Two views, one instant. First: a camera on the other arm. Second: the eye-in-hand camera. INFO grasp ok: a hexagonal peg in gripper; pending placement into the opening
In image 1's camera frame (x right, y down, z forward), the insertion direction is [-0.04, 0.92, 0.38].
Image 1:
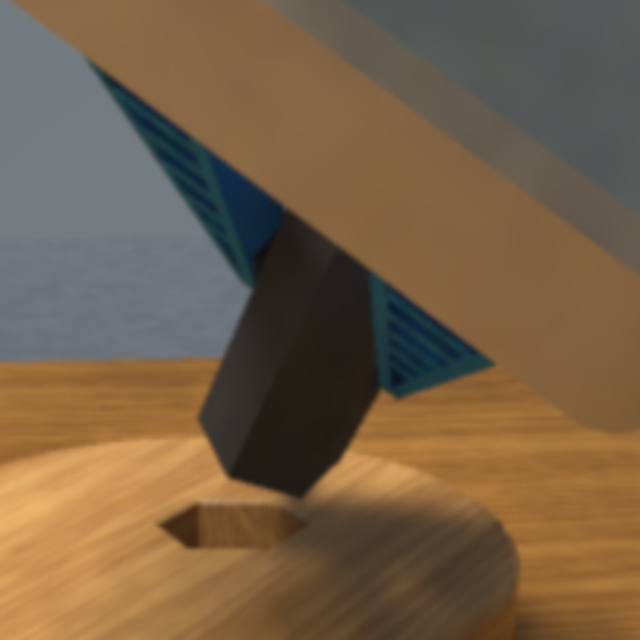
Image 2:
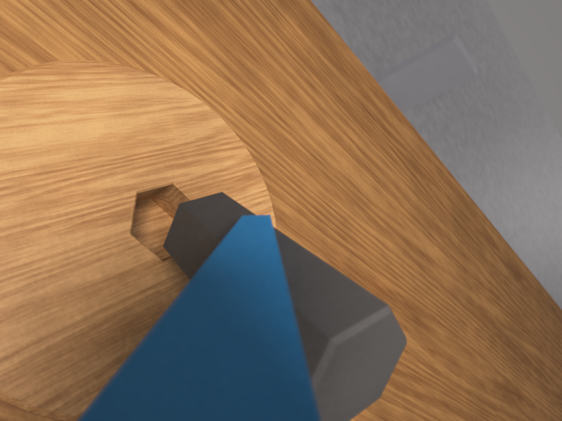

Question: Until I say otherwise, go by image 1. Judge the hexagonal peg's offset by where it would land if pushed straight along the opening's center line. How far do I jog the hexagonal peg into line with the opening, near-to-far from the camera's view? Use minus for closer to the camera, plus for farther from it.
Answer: +4.5 mm
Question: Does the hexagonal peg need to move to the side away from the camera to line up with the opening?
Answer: Yes
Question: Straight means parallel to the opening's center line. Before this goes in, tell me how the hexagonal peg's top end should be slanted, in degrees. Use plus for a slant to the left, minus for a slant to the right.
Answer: +18°
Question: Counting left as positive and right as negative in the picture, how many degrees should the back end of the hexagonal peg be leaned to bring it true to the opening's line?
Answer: 18°
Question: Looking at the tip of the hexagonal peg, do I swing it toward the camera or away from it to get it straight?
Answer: Toward
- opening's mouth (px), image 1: x=231, y=522
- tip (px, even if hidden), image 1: x=268, y=443
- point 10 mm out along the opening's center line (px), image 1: x=231, y=483
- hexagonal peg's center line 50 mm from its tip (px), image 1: x=344, y=289
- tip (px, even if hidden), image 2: x=204, y=231
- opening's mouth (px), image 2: x=169, y=220
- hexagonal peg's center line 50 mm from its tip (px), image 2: x=274, y=294
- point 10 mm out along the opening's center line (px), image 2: x=180, y=215
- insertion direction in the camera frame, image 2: [-0.66, 0.23, 0.71]
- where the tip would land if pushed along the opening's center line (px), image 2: x=178, y=240
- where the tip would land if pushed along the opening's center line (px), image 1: x=267, y=530
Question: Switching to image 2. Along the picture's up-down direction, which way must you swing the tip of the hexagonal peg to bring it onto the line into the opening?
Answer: Downward
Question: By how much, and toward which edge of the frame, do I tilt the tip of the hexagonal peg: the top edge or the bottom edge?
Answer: 29° toward the bottom edge
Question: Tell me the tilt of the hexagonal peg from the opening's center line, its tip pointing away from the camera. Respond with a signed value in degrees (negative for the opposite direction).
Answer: 18
